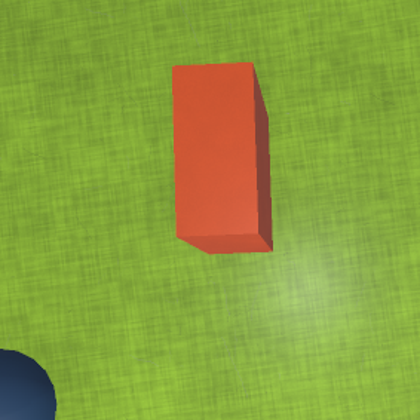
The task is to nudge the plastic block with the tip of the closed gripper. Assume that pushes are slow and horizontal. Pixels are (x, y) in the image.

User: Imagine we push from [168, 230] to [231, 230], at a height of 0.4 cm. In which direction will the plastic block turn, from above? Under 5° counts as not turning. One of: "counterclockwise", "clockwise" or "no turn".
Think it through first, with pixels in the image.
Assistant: In the image, it goes mostly right.
The center of mass is at [228, 169]. Projected to the push's height, it's at [236, 182].
The push's line passes below the center of mass.
Pushing right, below the center of mass, turns it counterclockwise.
Answer: counterclockwise
